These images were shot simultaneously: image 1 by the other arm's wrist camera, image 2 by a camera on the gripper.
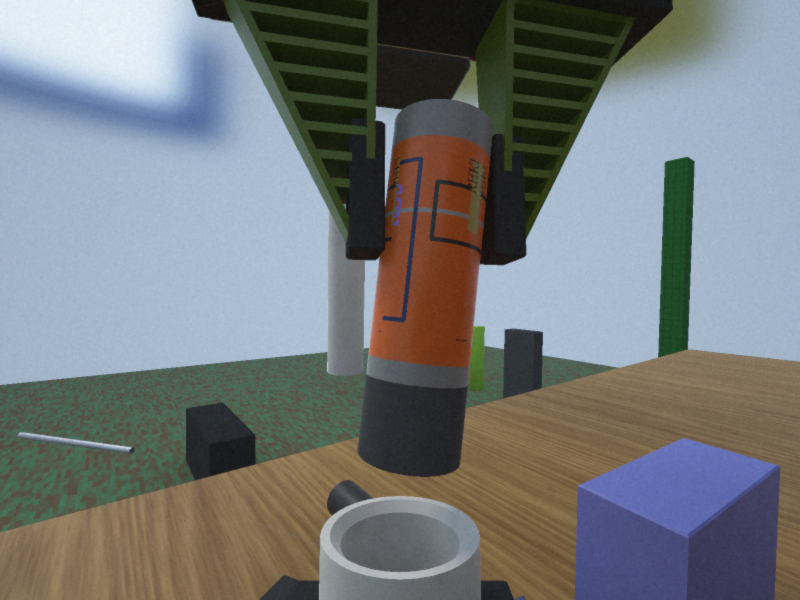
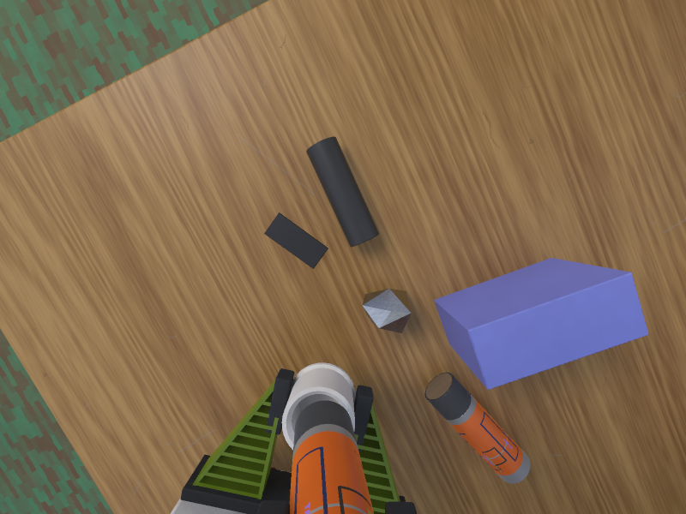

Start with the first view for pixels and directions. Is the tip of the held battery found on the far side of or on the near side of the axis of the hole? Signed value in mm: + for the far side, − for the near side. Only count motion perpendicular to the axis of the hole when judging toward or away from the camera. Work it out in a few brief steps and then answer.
The first view: tip at (408, 456), hole at (400, 529)
The second view: tip at (323, 427), hole at (318, 423)
Let g be the gap along the axis, d the offset away from the first view's camera, and s the offset to the right in the first view
s ≈ 1.6 mm
In the first view it looks 12.7 mm out along the axis: 0.9 g + 0.44 d = 12.7
In the second view it looks 1.2 mm out along the axis: 0.45 g - 0.89 d + 0.08 s = 1.2
Solving: g = 11.8 mm, d = 4.8 mm
=> 4.8

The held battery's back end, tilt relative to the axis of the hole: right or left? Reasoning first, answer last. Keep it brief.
Tip at (408, 456)
50 mm back along its center line: (433, 217)
If it were straight, that would be at (407, 217)
The difference has a component of 25.5 px right
At about 4.67 px/mm, that's 25.5 / 4.67 = 5.5 mm
Its back end leans asin(5.5 / 50) = 6° that way, so its tip points left
=> right

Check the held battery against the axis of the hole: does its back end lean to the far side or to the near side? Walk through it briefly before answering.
Tip at (408, 456)
50 mm back along its center line: (433, 217)
If it were straight, that would be at (407, 217)
The difference has a component of 1.9 px to the near side
At about 1.44 px/mm, that's 1.9 / 1.44 = 1.3 mm
Its back end leans asin(1.3 / 50) = 1° that way, so its tip points to the far side
=> near side

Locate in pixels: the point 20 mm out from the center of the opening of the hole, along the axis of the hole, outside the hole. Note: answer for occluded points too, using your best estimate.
(400, 420)

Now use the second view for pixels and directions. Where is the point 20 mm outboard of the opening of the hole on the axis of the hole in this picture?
(314, 452)

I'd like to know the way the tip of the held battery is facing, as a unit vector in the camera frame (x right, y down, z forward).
[-0.11, -0.04, 0.99]

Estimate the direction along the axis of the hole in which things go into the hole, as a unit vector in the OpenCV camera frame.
[-0.01, 0.01, 1.00]

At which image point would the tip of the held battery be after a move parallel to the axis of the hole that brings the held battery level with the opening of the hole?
(325, 412)

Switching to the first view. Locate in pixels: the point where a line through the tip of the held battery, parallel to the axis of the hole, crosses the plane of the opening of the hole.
(408, 517)

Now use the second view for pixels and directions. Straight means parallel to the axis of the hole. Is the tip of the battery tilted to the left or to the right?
The tip is tilted to the left.

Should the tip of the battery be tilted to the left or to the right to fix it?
The tip should be tilted to the right.
